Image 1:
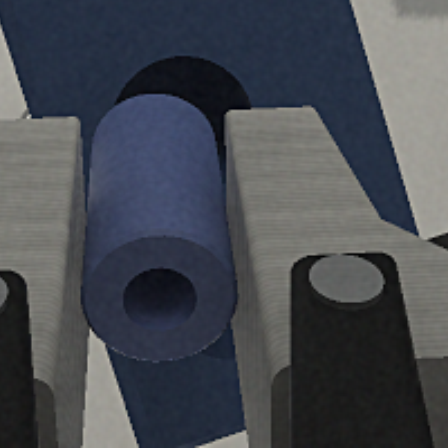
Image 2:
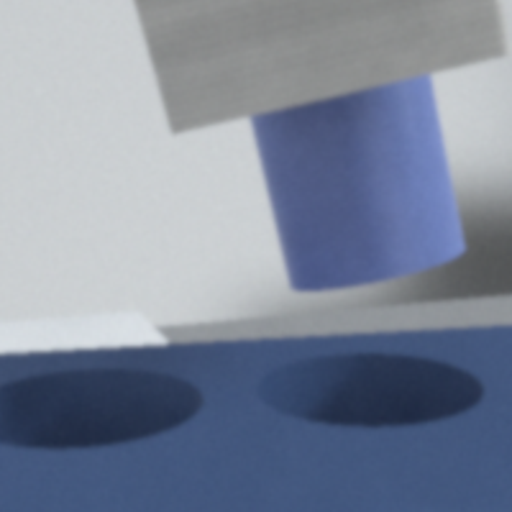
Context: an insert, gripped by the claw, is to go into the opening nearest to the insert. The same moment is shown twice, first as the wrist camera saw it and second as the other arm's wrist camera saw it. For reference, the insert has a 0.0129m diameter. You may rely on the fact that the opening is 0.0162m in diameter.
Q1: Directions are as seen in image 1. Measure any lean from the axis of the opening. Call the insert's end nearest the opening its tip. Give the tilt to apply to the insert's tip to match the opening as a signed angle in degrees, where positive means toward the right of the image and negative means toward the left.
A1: -5°
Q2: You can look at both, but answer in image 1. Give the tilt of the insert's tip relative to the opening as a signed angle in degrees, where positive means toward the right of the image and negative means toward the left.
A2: +5°
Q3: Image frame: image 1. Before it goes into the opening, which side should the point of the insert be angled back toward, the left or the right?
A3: It should be angled back toward the left.
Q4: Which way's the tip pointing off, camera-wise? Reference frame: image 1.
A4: Toward the camera.
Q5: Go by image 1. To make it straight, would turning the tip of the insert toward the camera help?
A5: No
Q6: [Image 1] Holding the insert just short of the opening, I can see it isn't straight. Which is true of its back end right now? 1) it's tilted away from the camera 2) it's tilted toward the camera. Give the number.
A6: 1
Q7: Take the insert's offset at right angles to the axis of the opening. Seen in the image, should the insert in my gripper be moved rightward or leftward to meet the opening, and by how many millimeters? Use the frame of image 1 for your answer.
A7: Rightward, 3.6 mm
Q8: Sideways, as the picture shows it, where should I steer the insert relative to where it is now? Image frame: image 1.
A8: Further right
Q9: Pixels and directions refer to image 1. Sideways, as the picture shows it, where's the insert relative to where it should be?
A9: Too far left
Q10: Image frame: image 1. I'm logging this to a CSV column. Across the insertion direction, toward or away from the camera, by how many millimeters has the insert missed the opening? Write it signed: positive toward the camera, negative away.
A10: 1.0
